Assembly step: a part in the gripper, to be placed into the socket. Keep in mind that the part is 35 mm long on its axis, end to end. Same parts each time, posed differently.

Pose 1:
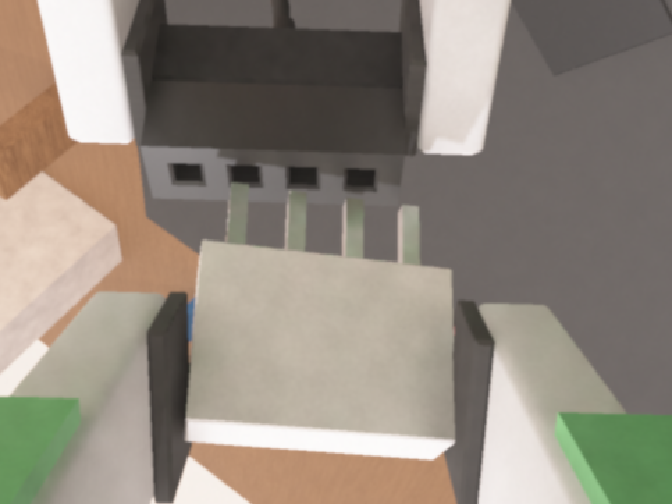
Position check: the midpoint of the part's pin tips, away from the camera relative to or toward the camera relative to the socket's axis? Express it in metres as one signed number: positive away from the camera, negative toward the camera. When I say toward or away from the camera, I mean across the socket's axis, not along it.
+0.0019
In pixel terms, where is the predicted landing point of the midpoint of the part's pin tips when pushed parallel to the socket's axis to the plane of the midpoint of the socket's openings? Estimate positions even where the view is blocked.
(325, 189)
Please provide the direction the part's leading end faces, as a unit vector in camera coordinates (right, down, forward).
[0.02, -0.92, 0.38]

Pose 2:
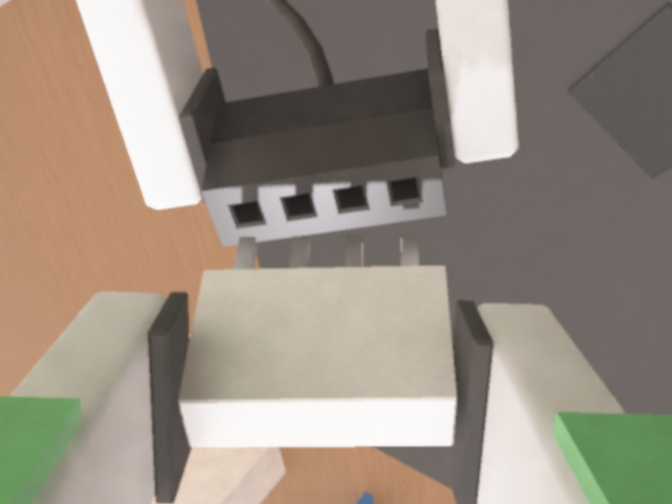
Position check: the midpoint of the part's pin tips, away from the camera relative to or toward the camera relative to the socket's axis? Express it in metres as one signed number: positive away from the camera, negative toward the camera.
+0.0035
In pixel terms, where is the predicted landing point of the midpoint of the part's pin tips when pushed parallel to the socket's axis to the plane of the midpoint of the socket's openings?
(328, 221)
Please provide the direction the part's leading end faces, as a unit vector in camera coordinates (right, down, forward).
[0.03, -0.72, 0.70]
